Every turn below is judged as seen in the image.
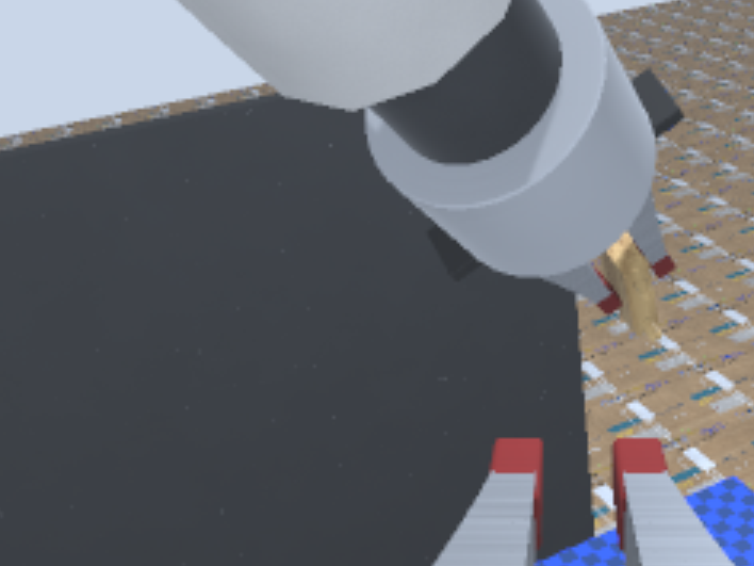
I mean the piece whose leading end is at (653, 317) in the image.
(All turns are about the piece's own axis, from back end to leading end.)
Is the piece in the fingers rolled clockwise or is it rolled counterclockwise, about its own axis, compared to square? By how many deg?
Clockwise, 15.9°

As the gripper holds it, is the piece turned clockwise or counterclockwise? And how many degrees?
Clockwise, 15.9°
